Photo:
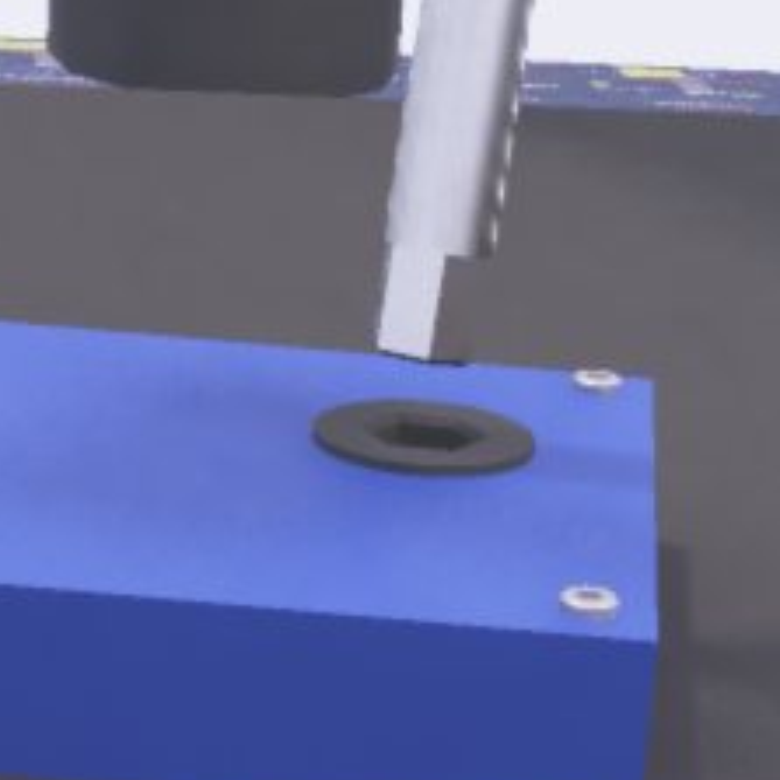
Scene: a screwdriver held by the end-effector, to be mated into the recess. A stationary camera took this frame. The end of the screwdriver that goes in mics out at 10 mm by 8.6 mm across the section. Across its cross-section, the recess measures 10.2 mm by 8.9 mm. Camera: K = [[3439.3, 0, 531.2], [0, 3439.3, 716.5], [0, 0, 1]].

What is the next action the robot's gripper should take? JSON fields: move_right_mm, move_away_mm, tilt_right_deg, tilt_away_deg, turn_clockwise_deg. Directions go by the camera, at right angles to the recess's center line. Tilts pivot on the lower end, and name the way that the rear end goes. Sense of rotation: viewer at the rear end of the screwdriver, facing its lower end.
{"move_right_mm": 0.9, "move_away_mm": -0.2, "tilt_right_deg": -5, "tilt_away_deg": -9, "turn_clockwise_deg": -20}
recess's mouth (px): (424, 431)
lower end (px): (420, 357)
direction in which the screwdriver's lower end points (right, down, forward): [-0.17, 0.96, 0.21]
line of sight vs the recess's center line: 73.2 degrees
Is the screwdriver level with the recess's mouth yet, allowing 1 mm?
no
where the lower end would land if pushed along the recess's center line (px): (414, 430)
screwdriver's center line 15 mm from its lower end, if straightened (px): (432, 194)
